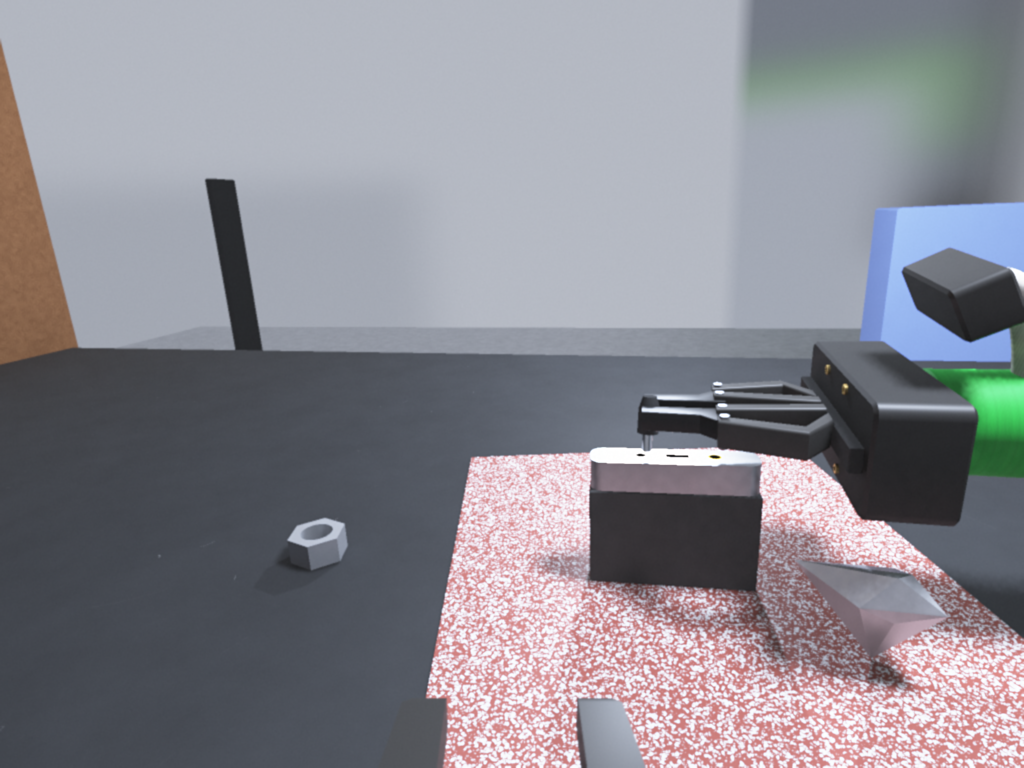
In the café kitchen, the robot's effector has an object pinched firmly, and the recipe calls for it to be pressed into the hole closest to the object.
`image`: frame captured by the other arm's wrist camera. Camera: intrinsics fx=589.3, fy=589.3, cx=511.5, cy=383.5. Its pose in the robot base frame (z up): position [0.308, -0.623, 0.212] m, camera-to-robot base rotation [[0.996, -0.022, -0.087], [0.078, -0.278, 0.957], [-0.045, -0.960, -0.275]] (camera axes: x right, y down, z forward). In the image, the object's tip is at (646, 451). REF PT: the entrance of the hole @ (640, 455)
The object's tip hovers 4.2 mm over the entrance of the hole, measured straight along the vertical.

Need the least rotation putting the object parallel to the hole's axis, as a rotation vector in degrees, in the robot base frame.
[5, -3, 0]
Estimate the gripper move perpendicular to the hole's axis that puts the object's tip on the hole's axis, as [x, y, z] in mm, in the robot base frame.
[-2.5, 4.9, 0.0]
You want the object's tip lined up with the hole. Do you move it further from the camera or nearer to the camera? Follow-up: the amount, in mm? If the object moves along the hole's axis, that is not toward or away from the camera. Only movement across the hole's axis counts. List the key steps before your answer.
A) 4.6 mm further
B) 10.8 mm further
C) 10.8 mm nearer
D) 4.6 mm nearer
Bottom at (646, 451), hole at (640, 455)
Gap along the axis ≈ 4.2 mm
Pushed straight in, it lands at (646, 458)
Its miss has a component of 3.2 px nearer to the camera
Scale that way ≈ 0.7 px/mm
Offset = 3.2 / 0.7 = 4.6 mm
Answer: A
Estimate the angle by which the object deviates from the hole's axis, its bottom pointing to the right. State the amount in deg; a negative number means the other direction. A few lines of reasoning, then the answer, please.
Bottom at (646, 451)
30 mm back along its center line: (649, 399)
If it were straight, that would be at (647, 400)
The difference has a component of 2.5 px to the right
At about 1.88 px/mm, that's 2.5 / 1.88 = 1.3 mm
Its top leans asin(1.3 / 30) = 2° that way, so its bottom points to the left
Answer: -2
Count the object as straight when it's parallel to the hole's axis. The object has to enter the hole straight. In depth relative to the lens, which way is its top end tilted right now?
Away from the lens
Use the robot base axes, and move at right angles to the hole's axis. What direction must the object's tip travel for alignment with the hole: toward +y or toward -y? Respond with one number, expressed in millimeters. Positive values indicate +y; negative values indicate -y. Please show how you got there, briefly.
Move to the right ≈ -3.2 mm, along [0.99, -0.14, 0.00]
Move further from the camera ≈ 4.5 mm, along [0.14, 0.99, 0.00]
y: -3.2 × -0.14 + 4.5 × 0.99 = 4.9 mm
Answer: 4.9
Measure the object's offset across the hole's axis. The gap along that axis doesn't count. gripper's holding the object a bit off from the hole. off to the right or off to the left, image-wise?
to the right
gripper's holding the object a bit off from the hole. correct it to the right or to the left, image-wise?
to the left
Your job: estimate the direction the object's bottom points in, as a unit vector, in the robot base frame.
[-0.06, -0.09, -0.99]
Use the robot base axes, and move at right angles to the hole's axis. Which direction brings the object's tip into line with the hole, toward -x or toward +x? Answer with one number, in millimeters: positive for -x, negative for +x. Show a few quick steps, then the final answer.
Move to the right ≈ -3.2 mm, along [0.99, -0.14, 0.00]
Move further from the camera ≈ 4.5 mm, along [0.14, 0.99, 0.00]
x: -3.2 × 0.99 + 4.5 × 0.14 = -2.5 mm
Answer: 2.5
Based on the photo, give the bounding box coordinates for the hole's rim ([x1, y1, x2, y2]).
[635, 453, 645, 457]
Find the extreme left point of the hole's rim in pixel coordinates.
(635, 454)
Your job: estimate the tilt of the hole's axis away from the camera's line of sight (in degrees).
67
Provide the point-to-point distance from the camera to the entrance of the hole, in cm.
34.6 cm
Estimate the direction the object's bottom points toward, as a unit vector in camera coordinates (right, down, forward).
[-0.02, 0.98, 0.19]
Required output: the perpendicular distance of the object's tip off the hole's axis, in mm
5.5
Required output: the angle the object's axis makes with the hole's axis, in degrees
6
